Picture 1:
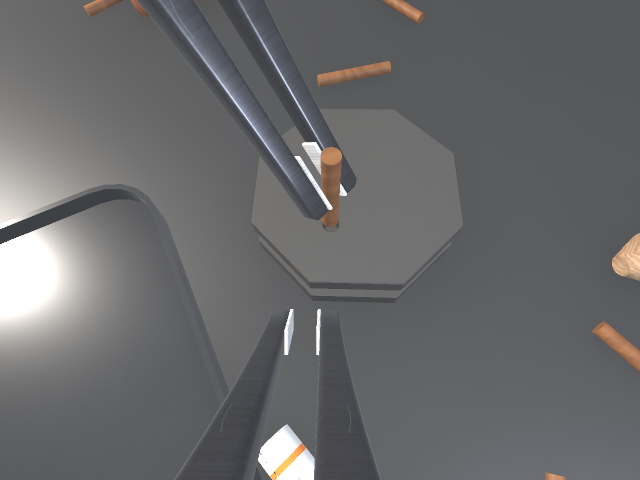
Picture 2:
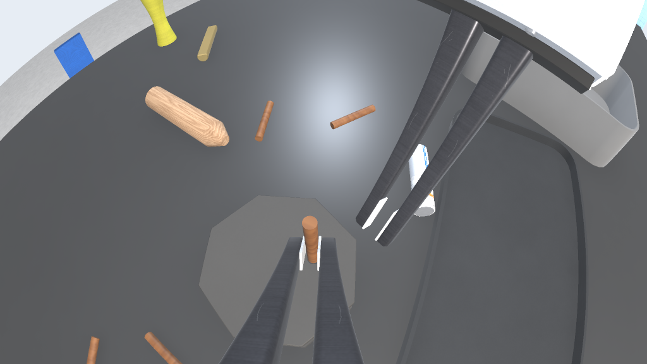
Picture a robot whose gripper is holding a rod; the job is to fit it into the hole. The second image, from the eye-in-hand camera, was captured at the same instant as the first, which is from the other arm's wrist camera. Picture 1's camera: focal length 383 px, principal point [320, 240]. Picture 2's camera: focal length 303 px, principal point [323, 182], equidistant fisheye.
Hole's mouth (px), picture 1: [331, 223]
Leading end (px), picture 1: [330, 219]
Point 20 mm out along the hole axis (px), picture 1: [331, 196]
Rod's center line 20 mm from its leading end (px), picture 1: [330, 192]
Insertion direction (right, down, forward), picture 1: [0.03, 0.42, 0.91]
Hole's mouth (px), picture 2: [313, 257]
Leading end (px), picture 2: [313, 257]
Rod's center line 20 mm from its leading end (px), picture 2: [311, 242]
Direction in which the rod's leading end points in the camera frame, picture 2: [0.01, 0.56, 0.83]
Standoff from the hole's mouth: 2.1 mm
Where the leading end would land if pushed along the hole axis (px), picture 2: [313, 258]
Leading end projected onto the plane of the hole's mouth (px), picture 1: [330, 222]
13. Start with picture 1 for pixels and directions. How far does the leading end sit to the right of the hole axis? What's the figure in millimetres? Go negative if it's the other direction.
-0.5
